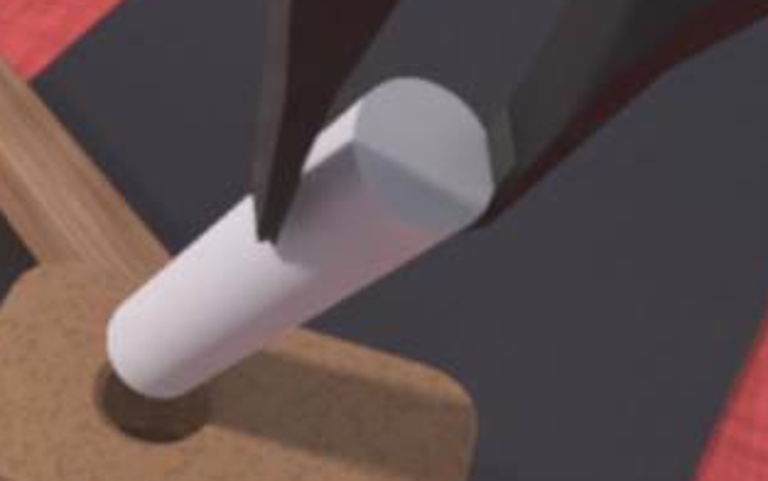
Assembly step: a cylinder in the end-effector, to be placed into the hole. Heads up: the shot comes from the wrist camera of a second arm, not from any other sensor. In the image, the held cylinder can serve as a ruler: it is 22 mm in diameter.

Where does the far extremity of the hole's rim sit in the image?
(163, 352)
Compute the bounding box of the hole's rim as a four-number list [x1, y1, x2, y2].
[102, 352, 214, 440]
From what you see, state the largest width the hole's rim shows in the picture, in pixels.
112 px
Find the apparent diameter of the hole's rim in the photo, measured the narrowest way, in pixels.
87 px
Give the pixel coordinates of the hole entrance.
(158, 395)
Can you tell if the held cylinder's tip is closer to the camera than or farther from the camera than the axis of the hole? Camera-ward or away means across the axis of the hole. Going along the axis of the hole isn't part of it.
farther
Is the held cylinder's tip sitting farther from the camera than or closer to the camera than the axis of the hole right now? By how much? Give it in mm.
farther, 5.8 mm
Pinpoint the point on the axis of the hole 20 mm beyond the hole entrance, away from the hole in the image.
(167, 330)
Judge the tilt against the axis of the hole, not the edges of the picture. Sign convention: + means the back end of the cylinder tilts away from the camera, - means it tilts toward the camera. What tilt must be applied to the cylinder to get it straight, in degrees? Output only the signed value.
+20
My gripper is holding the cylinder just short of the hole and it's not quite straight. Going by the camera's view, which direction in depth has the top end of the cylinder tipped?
Toward the camera
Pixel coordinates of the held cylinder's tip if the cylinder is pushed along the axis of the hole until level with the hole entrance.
(154, 372)
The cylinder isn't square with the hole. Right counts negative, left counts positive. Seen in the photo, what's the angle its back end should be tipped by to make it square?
21°
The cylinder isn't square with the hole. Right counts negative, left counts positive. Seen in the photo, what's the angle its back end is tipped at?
-21°
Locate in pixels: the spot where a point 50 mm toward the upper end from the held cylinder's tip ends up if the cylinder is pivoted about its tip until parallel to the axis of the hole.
(184, 152)
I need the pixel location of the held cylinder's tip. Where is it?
(158, 345)
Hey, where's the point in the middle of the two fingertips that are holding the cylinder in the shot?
(365, 213)
